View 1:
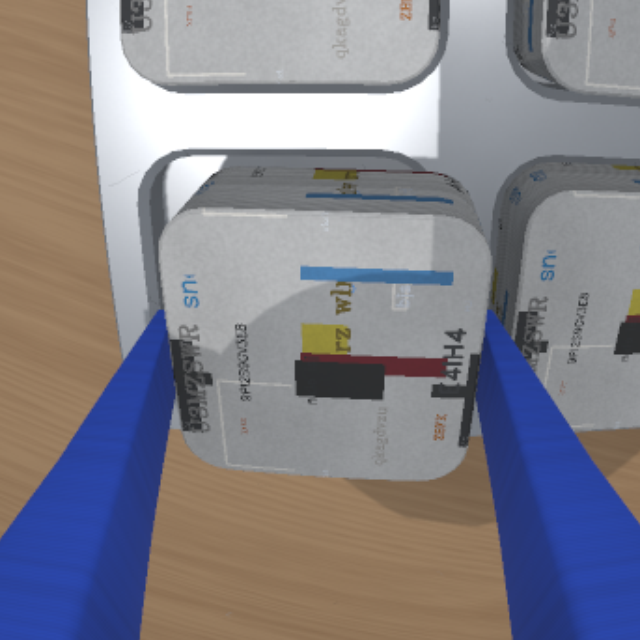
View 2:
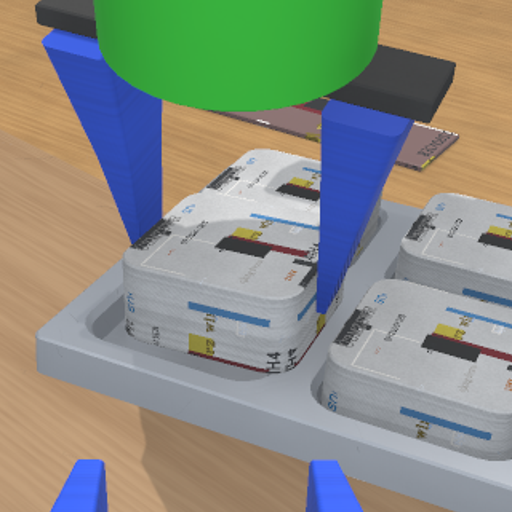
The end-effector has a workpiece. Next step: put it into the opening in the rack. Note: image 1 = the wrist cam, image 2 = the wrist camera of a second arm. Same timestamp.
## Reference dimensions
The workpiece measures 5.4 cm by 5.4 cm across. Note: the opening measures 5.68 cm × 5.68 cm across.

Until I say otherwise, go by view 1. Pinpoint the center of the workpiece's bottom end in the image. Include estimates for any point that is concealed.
(333, 296)
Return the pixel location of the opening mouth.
(287, 292)
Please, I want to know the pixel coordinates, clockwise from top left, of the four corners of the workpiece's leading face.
(198, 167), (473, 175), (451, 405), (216, 393)
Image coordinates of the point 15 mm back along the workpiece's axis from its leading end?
(326, 333)
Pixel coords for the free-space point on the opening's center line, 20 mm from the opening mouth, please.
(277, 340)
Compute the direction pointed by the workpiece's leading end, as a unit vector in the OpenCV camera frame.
[0.08, -0.37, 0.93]
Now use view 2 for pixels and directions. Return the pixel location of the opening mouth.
(207, 310)
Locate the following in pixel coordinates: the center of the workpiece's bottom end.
(236, 312)
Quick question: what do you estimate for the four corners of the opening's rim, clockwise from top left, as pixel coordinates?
(79, 328), (166, 249), (325, 293), (257, 384)
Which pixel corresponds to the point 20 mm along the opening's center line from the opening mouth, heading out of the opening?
(211, 253)
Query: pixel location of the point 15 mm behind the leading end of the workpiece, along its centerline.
(237, 269)
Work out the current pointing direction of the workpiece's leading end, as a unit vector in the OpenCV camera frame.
[-0.01, 0.84, 0.54]
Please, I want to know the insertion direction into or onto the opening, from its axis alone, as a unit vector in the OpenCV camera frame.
[-0.07, 0.84, 0.54]
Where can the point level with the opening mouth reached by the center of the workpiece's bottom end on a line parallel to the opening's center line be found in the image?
(236, 318)
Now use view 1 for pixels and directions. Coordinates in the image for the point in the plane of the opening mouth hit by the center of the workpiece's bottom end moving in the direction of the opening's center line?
(333, 292)
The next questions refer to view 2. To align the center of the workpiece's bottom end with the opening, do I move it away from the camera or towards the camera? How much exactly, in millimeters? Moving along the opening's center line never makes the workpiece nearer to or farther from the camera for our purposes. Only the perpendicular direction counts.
3.2 mm away
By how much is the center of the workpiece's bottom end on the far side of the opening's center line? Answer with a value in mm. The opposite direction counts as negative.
-3.2
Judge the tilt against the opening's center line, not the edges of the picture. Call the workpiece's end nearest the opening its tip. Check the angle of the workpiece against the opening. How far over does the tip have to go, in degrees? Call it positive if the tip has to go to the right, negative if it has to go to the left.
-3.4°
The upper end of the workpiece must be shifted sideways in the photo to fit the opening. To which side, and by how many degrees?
Right, 3.4°
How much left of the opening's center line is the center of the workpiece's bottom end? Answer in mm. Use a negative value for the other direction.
-9.0
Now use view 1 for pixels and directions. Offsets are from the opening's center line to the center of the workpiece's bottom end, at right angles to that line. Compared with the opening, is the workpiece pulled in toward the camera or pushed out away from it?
Pulled in
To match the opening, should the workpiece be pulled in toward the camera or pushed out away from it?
Pushed out
